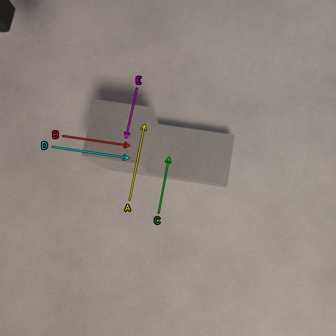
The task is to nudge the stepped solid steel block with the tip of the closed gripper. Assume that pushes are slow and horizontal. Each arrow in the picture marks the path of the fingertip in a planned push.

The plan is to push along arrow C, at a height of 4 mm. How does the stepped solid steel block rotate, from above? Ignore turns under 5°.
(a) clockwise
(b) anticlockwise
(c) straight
b
